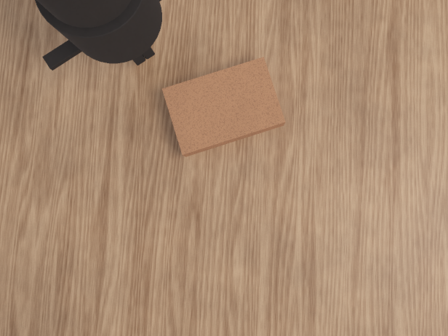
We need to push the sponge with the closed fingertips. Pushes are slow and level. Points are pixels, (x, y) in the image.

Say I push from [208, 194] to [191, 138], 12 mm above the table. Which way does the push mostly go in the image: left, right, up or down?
up

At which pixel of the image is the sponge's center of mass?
[224, 107]

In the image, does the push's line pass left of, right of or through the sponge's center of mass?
Left of it

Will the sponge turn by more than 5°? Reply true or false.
true
